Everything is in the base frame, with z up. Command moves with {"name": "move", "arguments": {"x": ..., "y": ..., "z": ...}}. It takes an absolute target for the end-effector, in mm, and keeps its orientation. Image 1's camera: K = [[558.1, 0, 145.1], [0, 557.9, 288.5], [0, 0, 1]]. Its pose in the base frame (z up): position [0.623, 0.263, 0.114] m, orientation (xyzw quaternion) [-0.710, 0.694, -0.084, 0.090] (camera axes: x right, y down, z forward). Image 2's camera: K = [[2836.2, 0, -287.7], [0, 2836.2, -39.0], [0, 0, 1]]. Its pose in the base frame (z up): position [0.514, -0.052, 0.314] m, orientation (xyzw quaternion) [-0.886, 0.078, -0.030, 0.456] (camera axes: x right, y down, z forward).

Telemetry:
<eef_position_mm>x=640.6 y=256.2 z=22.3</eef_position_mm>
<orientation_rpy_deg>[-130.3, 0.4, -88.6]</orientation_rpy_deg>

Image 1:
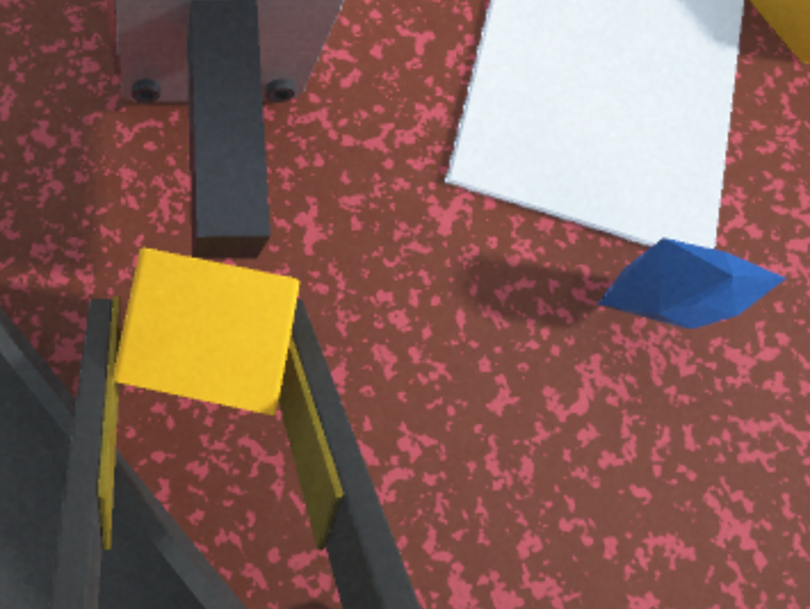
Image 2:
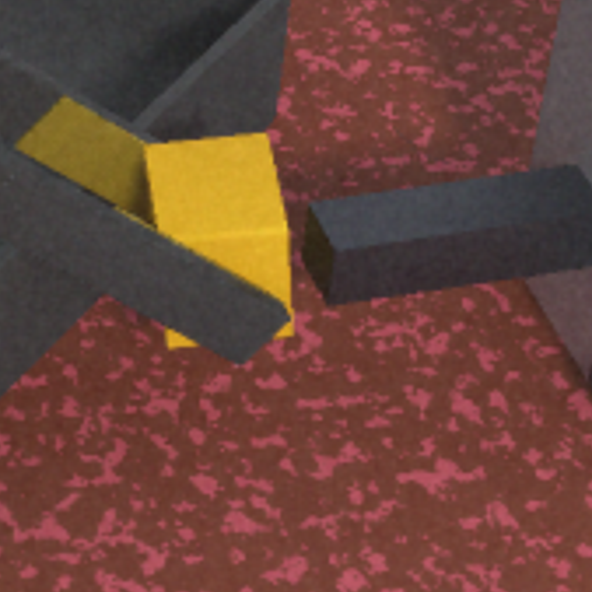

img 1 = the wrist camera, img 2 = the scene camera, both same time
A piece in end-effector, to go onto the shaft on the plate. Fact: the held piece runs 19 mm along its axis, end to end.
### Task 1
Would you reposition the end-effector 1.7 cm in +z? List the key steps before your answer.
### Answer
Now at x=640.6 y=256.2 z=22.3
Move by x=0.0 y=0.0 z=17.0
x: 640.6 + 0.0 = 640.6
y: 256.2 + 0.0 = 256.2
z: 22.3 + 17.0 = 39.3
So: {"name": "move", "arguments": {"x": 640.6, "y": 256.2, "z": 39.3}}

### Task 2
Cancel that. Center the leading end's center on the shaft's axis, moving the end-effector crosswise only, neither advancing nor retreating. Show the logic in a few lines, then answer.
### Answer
Now at x=640.6 y=256.2 z=22.3
Move by x=0.1 y=-3.1 z=-2.4
x: 640.6 + 0.1 = 640.7
y: 256.2 - 3.1 = 253.1
z: 22.3 - 2.4 = 19.9
So: {"name": "move", "arguments": {"x": 640.7, "y": 253.1, "z": 19.9}}
